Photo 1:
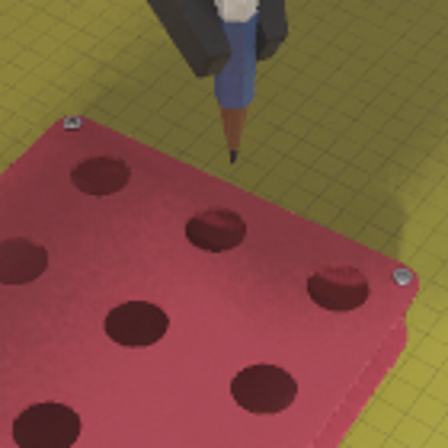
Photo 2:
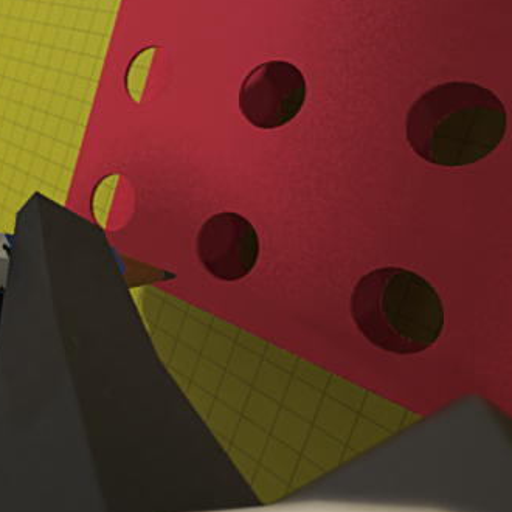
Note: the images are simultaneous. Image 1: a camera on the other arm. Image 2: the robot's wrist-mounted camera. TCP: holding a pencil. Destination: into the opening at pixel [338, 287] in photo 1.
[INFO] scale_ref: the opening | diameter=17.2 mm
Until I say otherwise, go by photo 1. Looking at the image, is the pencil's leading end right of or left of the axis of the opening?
left
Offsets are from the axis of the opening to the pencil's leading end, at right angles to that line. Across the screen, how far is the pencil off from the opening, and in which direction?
31 mm to the left
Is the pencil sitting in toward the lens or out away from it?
out
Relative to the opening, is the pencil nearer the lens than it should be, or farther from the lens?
Farther
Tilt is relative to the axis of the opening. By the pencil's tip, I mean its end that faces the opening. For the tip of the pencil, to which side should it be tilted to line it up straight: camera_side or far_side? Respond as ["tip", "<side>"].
["tip", "camera_side"]
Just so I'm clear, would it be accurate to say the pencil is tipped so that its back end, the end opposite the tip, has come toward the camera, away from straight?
Yes
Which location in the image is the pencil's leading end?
(233, 162)
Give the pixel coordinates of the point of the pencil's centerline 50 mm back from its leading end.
(235, 15)
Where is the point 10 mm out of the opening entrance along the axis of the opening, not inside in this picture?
(341, 262)
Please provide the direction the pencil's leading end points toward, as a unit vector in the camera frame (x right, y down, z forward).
[-0.03, 0.56, 0.83]
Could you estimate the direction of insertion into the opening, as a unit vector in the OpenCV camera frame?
[-0.03, 0.59, 0.81]
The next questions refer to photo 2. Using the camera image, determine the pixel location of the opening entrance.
(111, 202)
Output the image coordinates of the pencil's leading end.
(173, 276)
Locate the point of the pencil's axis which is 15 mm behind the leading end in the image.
(133, 273)
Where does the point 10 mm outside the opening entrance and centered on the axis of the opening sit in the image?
(89, 199)
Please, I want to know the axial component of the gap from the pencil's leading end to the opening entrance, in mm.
19 mm
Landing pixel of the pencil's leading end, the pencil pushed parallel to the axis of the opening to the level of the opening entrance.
(215, 275)
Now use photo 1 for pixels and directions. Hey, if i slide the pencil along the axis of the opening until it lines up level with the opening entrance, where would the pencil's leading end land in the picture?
(232, 212)
